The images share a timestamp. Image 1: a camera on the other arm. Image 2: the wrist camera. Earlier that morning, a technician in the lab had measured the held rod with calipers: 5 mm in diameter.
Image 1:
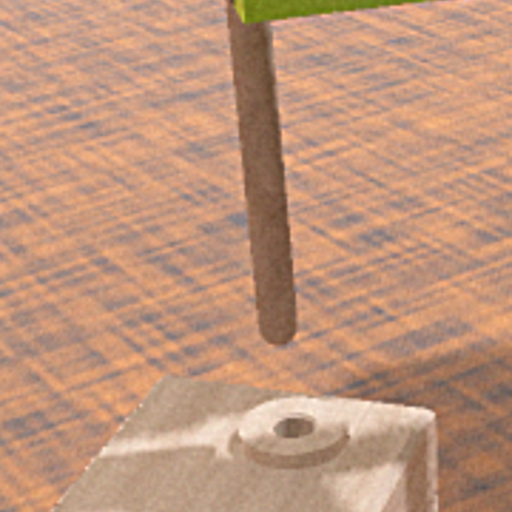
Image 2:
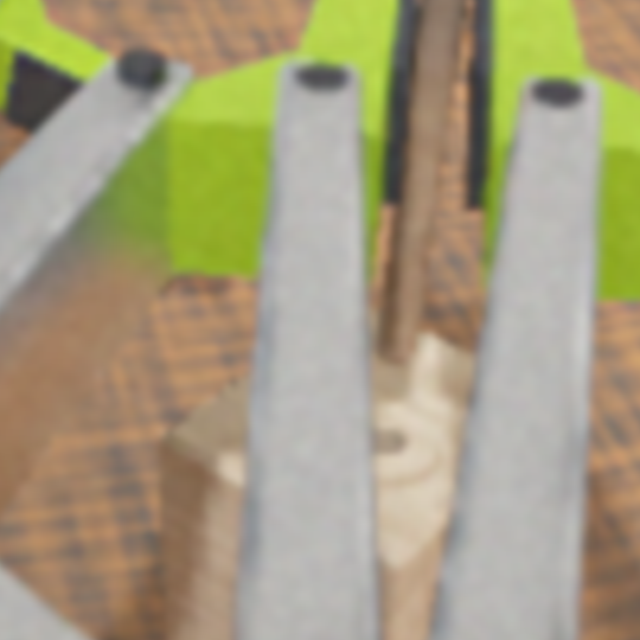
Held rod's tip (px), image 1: (279, 343)
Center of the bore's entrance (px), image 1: (293, 425)
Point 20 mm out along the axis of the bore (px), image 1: (282, 286)
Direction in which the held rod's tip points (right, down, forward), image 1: [0.08, 0.86, 0.50]
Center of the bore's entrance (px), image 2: (385, 438)
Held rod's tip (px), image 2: (392, 359)
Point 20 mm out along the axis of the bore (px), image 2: (392, 311)
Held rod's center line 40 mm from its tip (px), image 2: (434, 74)
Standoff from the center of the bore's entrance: 12.0 mm
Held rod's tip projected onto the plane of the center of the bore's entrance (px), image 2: (388, 433)
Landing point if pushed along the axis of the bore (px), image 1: (286, 424)

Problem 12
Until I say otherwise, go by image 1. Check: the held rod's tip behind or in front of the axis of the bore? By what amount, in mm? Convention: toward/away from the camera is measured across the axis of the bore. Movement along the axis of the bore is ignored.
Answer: Behind, 0.2 mm

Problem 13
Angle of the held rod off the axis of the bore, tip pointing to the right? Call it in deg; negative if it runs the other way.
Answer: 1

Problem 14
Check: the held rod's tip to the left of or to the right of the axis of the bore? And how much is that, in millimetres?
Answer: Left, 0.9 mm

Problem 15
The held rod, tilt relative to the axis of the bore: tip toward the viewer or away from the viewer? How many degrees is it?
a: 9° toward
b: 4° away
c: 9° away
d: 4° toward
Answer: d
